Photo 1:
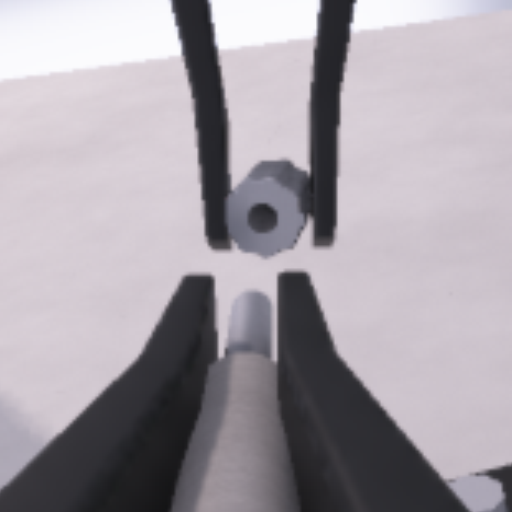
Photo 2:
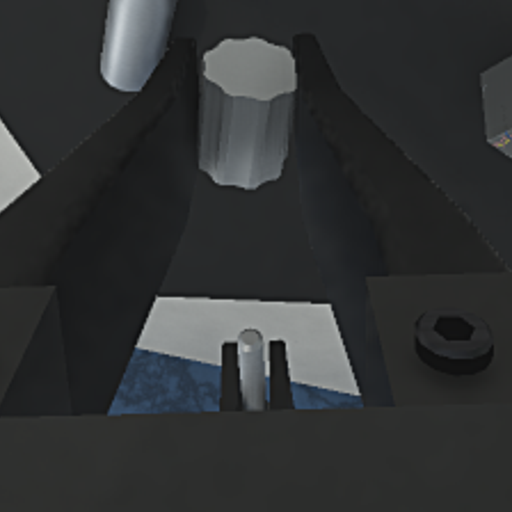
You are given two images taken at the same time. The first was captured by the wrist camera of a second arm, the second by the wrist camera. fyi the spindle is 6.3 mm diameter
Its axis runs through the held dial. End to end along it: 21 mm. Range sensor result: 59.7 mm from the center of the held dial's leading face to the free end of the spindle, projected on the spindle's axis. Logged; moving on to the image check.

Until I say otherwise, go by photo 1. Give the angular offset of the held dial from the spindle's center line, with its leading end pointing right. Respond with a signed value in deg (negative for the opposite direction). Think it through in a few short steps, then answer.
Leading end at [262, 218]
20 mm back along its center line: [277, 197]
If it were straight, that would be at [263, 199]
The difference has a component of 13.4 px right
At about 4.44 px/mm, that's 13.4 / 4.44 = 3.0 mm
Its rear end leans asin(3.0 / 20) = 9° that way, so its leading end points left
=> -9
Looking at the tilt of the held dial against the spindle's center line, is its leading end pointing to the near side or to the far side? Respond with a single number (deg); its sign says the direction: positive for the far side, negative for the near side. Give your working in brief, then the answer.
Leading end at [262, 218]
20 mm back along its center line: [277, 197]
If it were straight, that would be at [263, 199]
The difference has a component of 3.6 px to the near side
At about 4.34 px/mm, that's 3.6 / 4.34 = 0.8 mm
Its rear end leans asin(0.8 / 20) = 2° that way, so its leading end points to the far side
=> 2
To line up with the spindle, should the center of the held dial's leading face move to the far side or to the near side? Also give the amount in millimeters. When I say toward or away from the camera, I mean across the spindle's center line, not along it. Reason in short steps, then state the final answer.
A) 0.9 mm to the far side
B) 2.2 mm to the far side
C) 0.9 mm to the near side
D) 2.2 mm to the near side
Photo 1: leading end at [262, 218], spindle at [252, 307]
Photo 2: leading end at [240, 155], spindle at [249, 337]
Let g be the gap along the axis, d the offset away from photo 1's camera, and s the offset to the right in photo 1
s ≈ 0.7 mm
In photo 1 it looks 18.7 mm out along the axis: 0.3 g - 0.96 d + 0.01 s = 18.7
In photo 2 it looks 31.9 mm out along the axis: 0.55 g + 0.83 d + 0.03 s = 31.9
Solving: g = 59.4 mm, d = -0.9 mm
=> A
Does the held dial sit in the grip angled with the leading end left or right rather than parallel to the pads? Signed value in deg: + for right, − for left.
-9
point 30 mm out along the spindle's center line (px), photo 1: [256, 258]
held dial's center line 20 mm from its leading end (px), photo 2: [251, 72]
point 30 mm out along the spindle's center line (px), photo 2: [243, 254]
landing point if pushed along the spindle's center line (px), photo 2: [253, 341]
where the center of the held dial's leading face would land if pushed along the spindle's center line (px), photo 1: [257, 301]
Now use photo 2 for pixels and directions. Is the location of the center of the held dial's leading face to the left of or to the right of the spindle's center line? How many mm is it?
right, 0.7 mm
